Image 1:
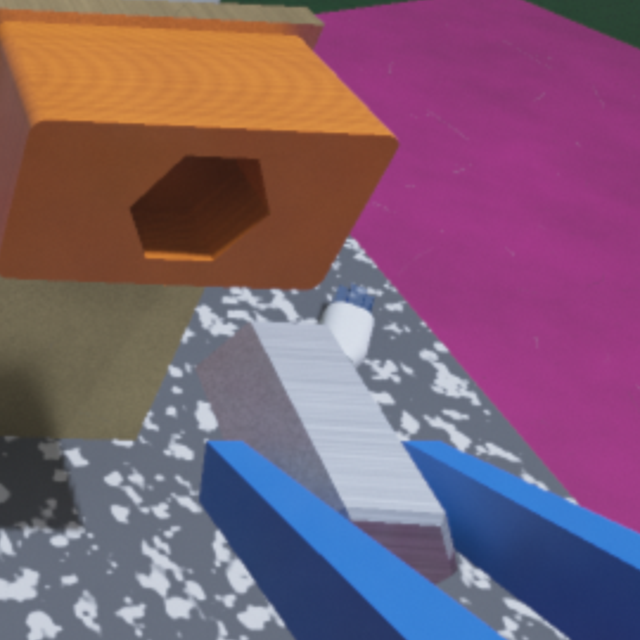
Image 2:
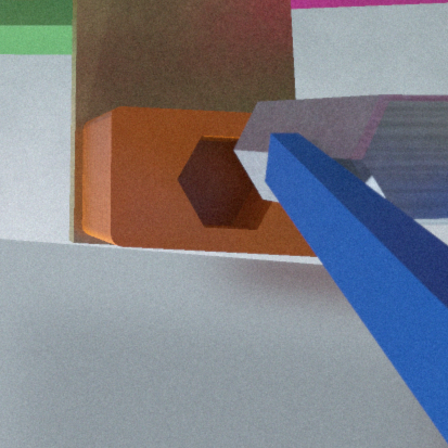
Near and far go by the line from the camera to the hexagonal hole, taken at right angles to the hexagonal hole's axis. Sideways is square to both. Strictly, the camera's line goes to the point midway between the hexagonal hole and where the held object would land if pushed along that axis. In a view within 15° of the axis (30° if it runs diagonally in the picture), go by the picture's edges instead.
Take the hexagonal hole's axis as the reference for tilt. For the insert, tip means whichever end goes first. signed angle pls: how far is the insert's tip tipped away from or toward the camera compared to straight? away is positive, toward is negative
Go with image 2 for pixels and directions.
-4.8°
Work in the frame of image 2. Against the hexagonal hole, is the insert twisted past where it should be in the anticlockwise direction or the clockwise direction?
anticlockwise
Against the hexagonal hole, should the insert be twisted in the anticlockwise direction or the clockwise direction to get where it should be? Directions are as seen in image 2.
clockwise
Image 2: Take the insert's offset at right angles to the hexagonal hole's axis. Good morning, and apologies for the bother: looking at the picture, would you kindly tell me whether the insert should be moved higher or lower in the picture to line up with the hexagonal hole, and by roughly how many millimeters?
Lower, by 7 mm
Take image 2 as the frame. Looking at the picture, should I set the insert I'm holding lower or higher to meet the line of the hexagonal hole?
lower
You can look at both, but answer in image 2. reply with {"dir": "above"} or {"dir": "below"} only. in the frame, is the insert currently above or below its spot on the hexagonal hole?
{"dir": "above"}
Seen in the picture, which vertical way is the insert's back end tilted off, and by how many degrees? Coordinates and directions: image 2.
Down, 5.1°
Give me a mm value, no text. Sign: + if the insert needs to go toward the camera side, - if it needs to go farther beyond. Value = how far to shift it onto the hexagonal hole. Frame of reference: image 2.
-1
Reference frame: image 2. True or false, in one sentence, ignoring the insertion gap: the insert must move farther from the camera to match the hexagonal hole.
True, it must move farther from the camera.
